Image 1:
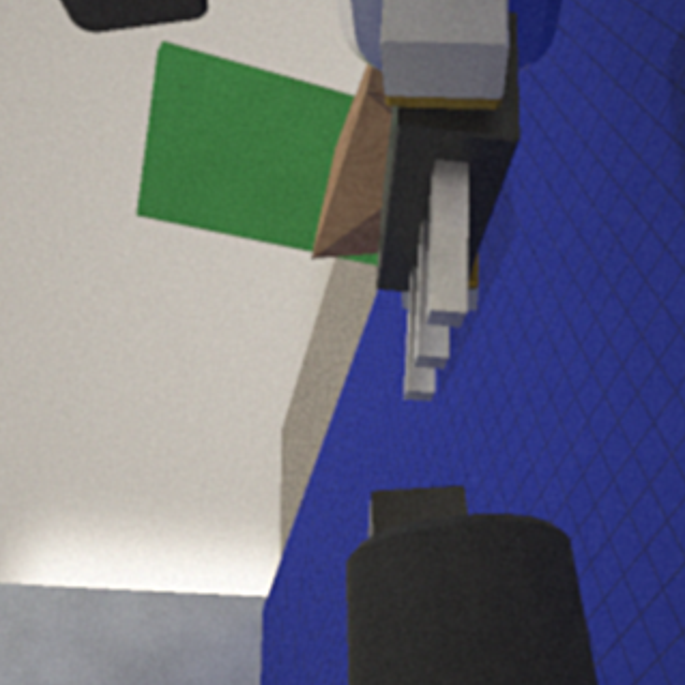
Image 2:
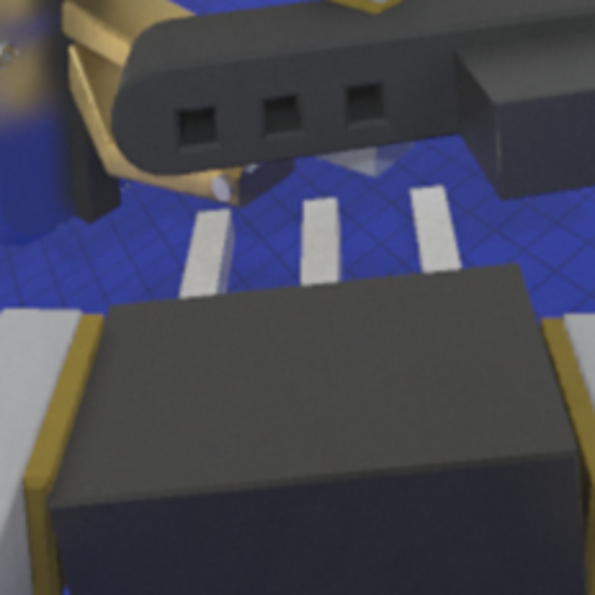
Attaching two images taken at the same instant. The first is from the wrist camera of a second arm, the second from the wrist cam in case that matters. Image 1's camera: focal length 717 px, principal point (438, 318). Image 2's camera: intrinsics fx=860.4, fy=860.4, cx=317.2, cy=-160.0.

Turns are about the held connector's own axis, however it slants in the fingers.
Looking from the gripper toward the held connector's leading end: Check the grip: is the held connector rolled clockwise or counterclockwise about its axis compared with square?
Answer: Counterclockwise
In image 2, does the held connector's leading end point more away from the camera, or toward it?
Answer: Away
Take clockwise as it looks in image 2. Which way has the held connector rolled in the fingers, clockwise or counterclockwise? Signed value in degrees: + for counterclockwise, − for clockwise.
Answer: 7
